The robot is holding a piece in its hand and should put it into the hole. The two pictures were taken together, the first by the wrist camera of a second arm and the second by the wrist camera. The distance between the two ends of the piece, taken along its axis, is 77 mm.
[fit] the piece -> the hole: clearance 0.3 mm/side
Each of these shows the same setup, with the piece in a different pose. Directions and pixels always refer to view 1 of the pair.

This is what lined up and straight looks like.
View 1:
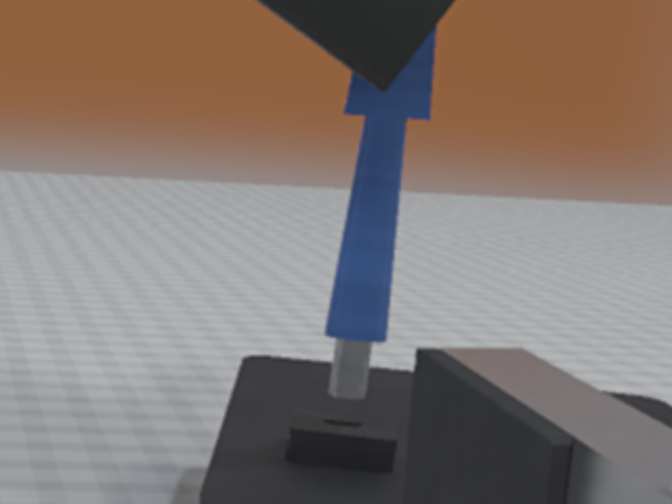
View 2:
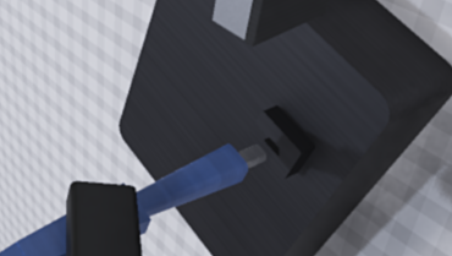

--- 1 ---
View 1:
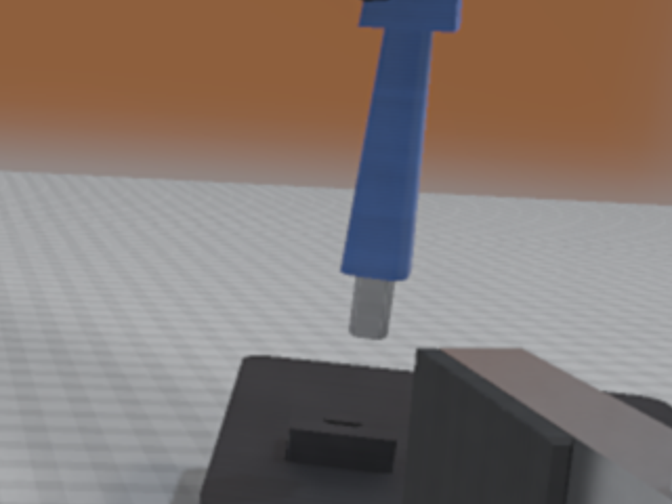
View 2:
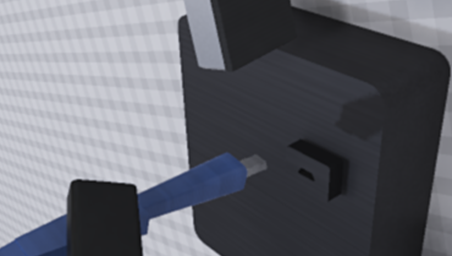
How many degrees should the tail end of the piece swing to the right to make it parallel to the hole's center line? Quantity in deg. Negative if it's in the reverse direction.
0
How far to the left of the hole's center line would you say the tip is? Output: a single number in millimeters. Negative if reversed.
-1.5
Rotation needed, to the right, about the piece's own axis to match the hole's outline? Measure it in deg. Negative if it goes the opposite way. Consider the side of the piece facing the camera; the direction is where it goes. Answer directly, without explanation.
+10
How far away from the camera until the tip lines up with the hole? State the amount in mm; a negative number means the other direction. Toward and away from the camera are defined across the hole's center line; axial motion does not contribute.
+10.4
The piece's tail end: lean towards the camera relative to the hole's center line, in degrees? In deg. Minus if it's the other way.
+8
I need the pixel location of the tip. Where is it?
[366, 336]

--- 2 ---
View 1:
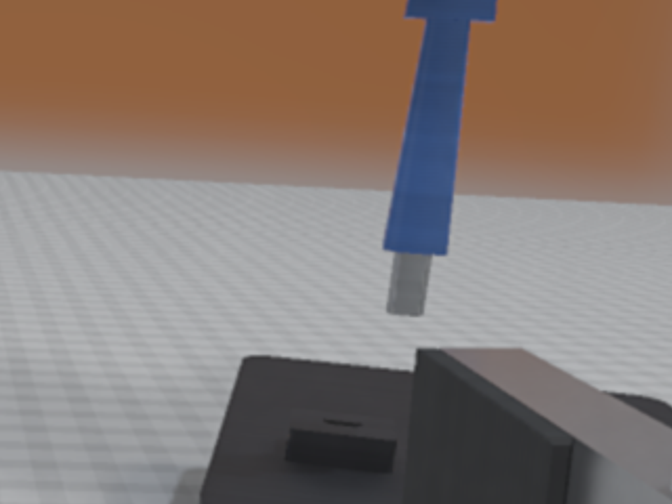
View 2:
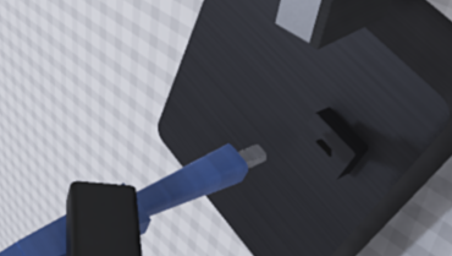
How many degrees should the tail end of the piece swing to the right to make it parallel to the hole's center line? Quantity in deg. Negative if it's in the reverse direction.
0
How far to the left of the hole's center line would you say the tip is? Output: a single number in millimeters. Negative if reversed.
-5.9
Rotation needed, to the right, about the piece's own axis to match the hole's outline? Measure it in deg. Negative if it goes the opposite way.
0
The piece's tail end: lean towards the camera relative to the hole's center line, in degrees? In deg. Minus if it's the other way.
0
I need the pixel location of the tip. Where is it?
[404, 315]

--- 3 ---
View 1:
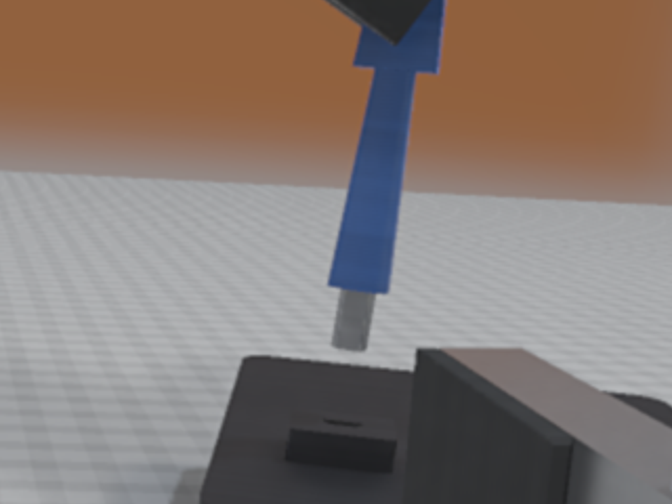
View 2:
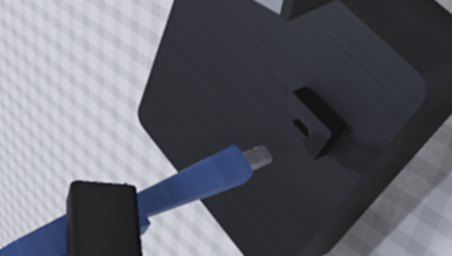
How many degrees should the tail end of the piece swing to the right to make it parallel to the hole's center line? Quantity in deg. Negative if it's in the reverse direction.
-2
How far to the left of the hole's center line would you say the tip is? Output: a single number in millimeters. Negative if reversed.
+0.7
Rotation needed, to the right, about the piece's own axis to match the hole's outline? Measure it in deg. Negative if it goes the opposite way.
+7
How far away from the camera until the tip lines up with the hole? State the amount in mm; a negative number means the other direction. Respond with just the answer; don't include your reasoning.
-4.0
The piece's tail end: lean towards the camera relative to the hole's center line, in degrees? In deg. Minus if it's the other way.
-2
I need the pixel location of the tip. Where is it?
[347, 349]
